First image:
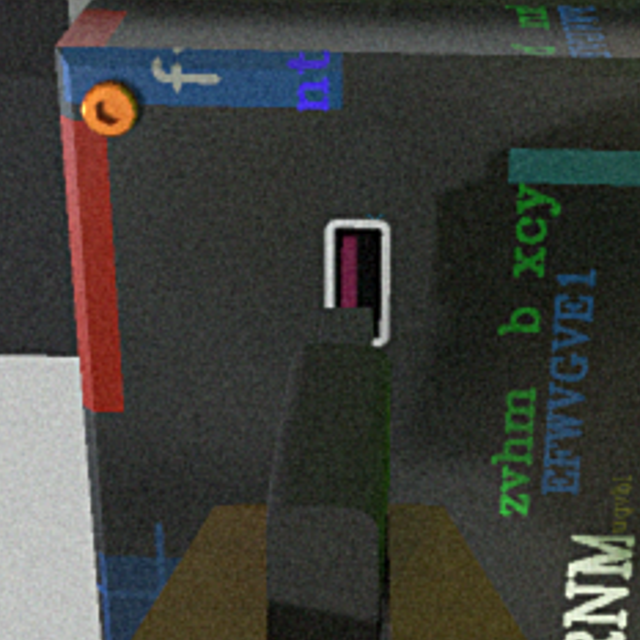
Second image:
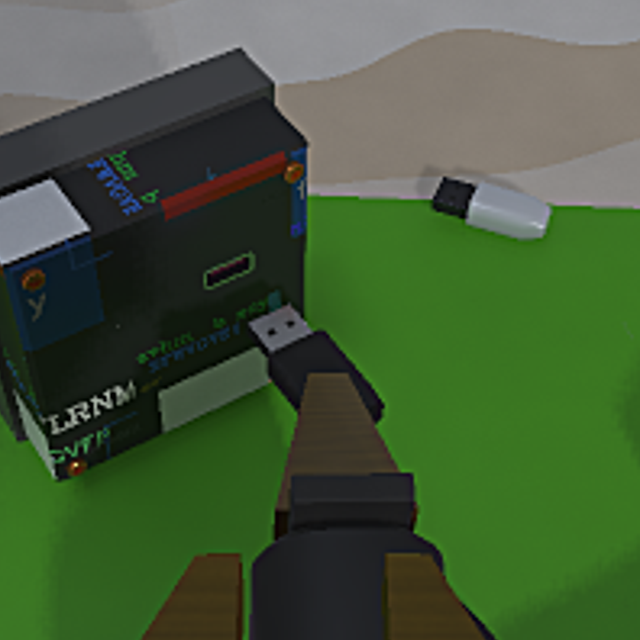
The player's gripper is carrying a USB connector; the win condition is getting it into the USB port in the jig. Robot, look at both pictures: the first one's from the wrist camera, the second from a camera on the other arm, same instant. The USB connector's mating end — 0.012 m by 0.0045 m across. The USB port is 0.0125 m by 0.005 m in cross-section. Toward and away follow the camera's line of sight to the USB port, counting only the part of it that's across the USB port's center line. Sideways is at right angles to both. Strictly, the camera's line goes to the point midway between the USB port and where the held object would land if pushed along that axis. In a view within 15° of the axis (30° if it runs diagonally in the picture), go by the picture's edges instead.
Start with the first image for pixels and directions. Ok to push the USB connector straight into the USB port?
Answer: Yes. It's lined up and straight, so guide it straight in.
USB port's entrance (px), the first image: (357, 284)
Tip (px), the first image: (348, 365)
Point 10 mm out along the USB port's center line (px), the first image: (352, 325)
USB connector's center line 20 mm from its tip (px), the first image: (336, 475)
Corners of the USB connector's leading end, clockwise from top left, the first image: (323, 305), (373, 307), (371, 423), (323, 422)
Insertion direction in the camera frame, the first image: [0.05, -0.45, 0.89]
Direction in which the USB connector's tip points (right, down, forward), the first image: [0.05, -0.45, 0.89]
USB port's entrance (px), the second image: (228, 271)
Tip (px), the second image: (268, 319)
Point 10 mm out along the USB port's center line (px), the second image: (249, 296)
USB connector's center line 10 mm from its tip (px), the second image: (290, 346)
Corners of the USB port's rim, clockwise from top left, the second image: (206, 273), (250, 254), (250, 268), (207, 287)
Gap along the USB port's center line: 18.9 mm
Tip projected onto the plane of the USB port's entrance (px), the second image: (228, 271)
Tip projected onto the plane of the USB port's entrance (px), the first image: (357, 284)
